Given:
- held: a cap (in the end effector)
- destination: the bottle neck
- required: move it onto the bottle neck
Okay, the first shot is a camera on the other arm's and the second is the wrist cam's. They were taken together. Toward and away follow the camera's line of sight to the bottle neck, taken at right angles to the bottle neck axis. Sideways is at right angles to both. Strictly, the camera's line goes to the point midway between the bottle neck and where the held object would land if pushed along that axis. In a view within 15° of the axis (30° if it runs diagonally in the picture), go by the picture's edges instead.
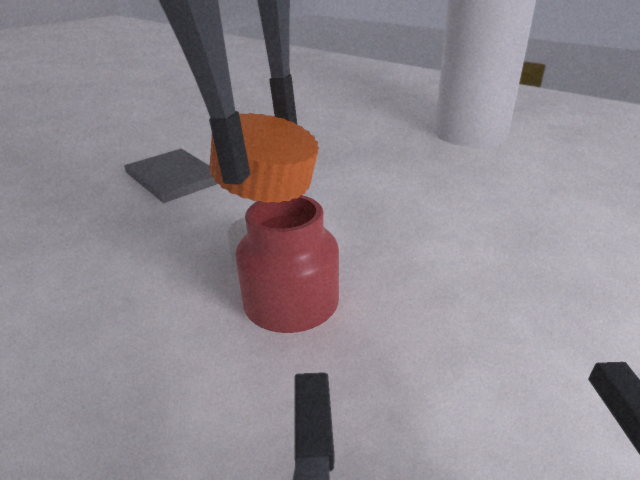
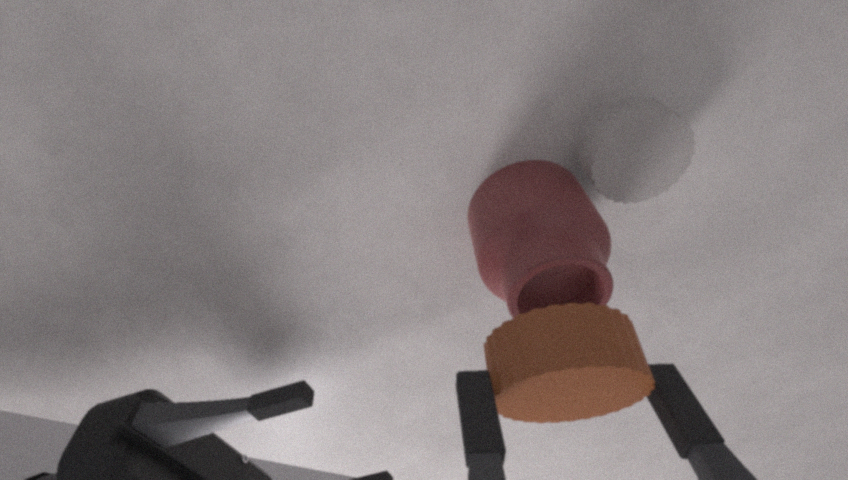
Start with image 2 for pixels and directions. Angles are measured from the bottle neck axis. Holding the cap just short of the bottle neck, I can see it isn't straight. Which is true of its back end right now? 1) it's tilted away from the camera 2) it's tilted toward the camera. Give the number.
1
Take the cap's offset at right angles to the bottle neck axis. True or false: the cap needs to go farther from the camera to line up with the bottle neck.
True
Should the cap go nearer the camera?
No
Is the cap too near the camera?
Yes
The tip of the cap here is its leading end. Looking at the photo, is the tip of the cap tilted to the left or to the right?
To the right.
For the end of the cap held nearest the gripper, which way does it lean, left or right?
left
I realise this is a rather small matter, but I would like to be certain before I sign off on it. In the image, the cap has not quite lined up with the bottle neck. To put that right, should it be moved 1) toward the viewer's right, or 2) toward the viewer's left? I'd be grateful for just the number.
1
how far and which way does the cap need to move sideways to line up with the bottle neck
7 mm right
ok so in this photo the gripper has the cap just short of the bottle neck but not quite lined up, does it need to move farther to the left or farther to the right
farther to the right
